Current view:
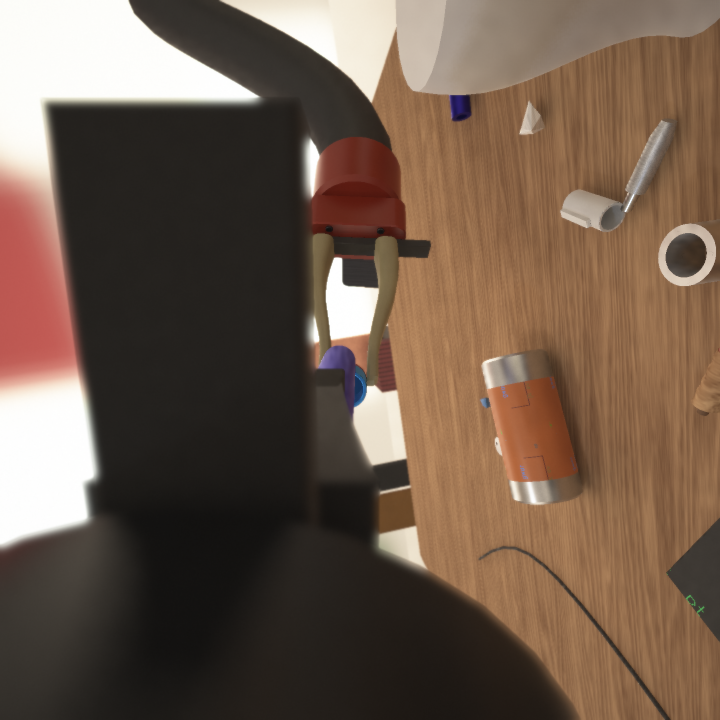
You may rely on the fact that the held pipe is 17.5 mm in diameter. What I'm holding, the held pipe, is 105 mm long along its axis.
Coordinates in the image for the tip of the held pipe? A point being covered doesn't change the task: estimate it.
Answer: [339, 361]

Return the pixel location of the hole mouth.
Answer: [346, 389]

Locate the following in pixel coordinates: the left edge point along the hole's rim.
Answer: [330, 389]

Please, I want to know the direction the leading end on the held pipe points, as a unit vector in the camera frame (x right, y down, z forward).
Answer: [0.00, -0.20, 0.98]

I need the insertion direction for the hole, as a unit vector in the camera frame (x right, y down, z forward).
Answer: [0.00, -0.20, 0.98]

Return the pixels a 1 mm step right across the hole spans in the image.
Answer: 1.8

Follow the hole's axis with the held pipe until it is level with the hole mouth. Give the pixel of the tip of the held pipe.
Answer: [339, 360]

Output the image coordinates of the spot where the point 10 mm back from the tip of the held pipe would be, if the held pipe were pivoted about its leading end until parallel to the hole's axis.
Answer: [338, 365]

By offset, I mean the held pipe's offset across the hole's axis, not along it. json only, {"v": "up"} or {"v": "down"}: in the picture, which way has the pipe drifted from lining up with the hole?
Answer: {"v": "up"}

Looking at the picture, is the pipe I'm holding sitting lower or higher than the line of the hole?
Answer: higher

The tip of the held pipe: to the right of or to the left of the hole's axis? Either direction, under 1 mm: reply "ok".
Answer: left

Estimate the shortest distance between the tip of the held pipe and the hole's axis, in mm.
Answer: 16.7
